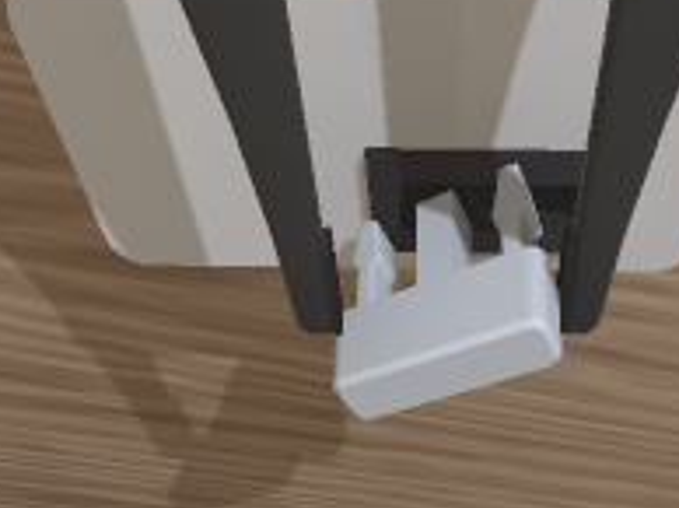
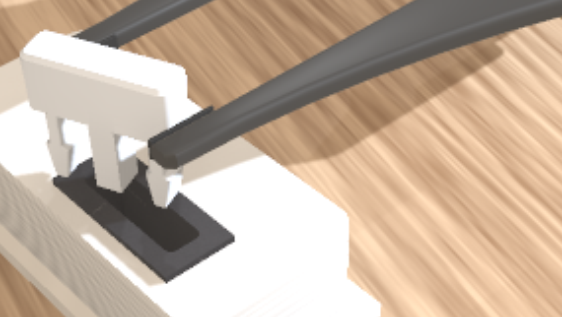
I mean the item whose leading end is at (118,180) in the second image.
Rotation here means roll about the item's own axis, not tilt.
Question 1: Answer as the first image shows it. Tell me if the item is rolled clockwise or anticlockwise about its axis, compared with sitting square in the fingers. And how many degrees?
24° anticlockwise
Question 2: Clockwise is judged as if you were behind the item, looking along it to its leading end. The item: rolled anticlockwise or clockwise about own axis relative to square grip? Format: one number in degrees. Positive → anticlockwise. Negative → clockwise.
24
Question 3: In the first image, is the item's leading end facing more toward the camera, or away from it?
Away
